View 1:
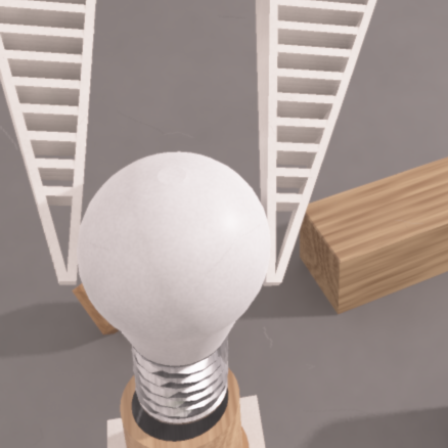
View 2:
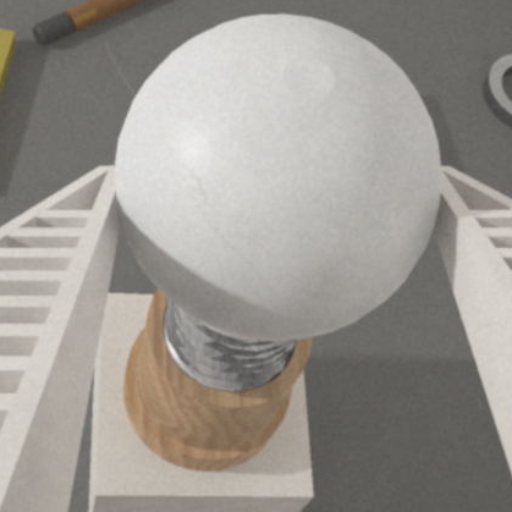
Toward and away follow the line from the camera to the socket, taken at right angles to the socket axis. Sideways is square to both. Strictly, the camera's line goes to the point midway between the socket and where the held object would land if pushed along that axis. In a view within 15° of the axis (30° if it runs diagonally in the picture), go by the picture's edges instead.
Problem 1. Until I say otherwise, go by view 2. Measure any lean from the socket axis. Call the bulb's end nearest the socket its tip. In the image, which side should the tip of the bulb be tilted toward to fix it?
Left
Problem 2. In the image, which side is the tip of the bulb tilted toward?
Right
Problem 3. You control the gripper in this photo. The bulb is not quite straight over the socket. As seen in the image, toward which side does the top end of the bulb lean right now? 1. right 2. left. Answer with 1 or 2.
2
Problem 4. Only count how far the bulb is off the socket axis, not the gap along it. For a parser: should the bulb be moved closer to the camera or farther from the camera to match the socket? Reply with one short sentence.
It should be moved farther from the camera.
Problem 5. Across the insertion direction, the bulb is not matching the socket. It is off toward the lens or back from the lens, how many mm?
Toward the lens, 2.3 mm.
